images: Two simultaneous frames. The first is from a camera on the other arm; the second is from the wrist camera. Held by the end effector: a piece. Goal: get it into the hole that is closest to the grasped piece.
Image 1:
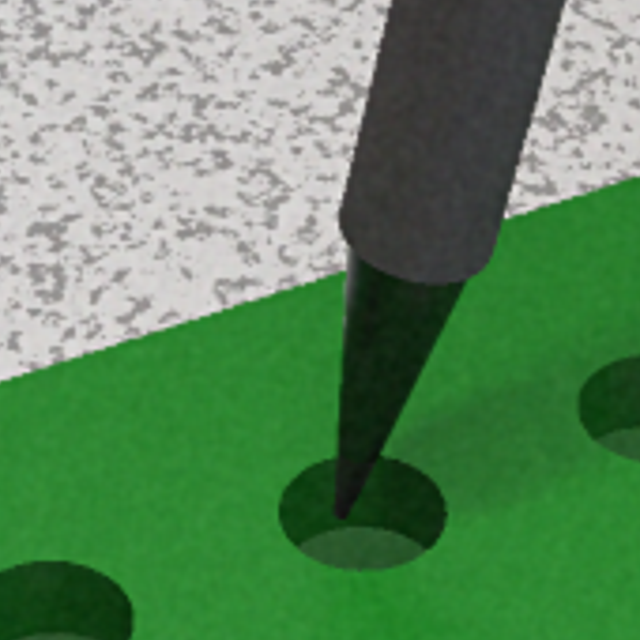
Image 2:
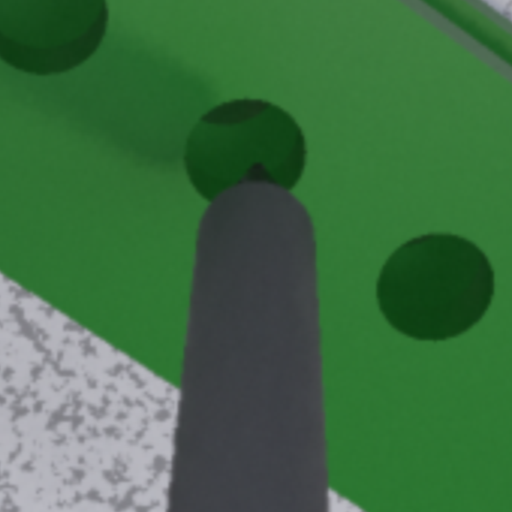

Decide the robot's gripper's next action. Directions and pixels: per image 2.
Tilt the piece's tail end 3.9° right and 10.2° farther from the camera, pivoting on its leading end. Shift the piece 0.6 mm left and 1.0 mm closer to the camera. Then guide it straight in.

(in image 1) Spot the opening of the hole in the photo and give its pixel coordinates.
(362, 511)

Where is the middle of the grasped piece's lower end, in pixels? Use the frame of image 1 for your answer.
(340, 514)

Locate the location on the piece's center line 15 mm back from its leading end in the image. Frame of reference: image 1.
(405, 270)

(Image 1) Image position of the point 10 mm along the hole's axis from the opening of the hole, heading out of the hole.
(365, 354)

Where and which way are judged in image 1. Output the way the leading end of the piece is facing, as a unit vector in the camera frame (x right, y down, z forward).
[-0.21, 0.64, 0.74]

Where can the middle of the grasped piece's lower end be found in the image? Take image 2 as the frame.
(258, 167)

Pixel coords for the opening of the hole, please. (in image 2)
(245, 155)

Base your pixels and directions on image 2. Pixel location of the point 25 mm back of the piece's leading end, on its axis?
(254, 277)

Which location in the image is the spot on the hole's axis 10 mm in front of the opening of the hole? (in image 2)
(260, 218)

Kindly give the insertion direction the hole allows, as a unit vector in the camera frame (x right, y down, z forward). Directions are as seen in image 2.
[-0.10, -0.31, 0.94]

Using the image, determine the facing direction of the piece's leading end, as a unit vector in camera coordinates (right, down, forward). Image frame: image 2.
[0.00, -0.16, 0.99]

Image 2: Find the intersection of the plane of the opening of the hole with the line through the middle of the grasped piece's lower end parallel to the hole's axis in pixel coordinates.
(257, 165)

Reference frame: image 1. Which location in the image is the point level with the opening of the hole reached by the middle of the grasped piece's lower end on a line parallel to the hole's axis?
(340, 517)

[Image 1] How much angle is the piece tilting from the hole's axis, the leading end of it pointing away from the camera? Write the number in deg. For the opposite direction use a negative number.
-1.8
